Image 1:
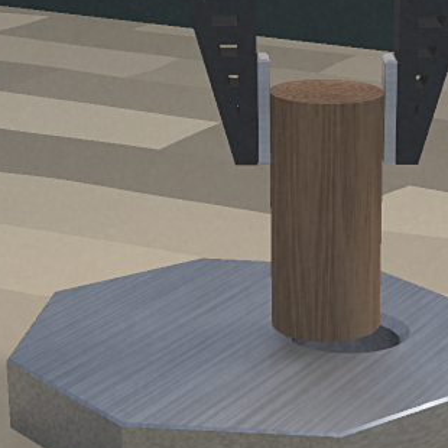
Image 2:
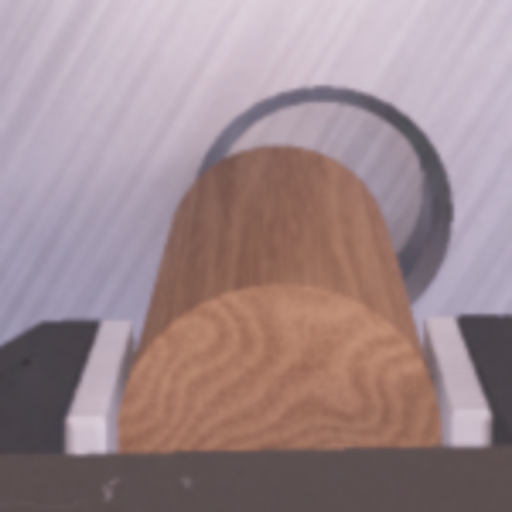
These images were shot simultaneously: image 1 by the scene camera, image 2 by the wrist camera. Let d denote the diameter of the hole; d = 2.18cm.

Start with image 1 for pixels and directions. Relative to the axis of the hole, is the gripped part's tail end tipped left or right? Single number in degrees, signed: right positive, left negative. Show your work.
Tip at (326, 322)
30 mm back along its center line: (326, 174)
If it were straight, that would be at (328, 175)
The difference has a component of 2.5 px left
At about 5.26 px/mm, that's 2.5 / 5.26 = 0.5 mm
Its tail end leans asin(0.5 / 30) = 1° that way, so its tip points right
Final answer: -1
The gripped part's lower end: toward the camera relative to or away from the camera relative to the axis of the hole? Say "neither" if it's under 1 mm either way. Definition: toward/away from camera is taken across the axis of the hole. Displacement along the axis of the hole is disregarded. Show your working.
Image 1: tip at (326, 322), hole at (346, 329)
Image 2: tip at (279, 254), hole at (322, 216)
Let g be the gap along the axis, d the offset away from image 1's camera, and s the offset to the right in image 1
s ≈ -4.0 mm
In image 1 it looks 1.3 mm out along the axis: 0.93 g + 0.36 d = 1.3
In image 2 it looks 2.8 mm out along the axis: 0.25 g - 0.94 d + 0.25 s = 2.8
Solving: g = 2.7 mm, d = -3.3 mm
Final answer: toward
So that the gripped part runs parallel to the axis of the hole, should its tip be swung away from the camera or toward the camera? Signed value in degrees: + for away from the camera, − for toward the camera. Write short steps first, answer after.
If it were straight, the gripped part would be seen about 69° from end-on
It's seen about 70° from end-on
Its tail end leans 70 - 69 = 1° away from the camera, so its tip points toward the camera
Final answer: 1
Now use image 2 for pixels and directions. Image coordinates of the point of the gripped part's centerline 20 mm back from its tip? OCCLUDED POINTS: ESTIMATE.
(279, 318)
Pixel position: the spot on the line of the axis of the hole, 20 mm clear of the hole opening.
(333, 275)
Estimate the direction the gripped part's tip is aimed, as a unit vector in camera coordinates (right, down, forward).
[-0.08, -0.26, 0.96]
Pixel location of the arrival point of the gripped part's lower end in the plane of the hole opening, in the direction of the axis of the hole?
(278, 246)
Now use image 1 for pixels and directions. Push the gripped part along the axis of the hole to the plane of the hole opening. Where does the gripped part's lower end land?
(325, 335)
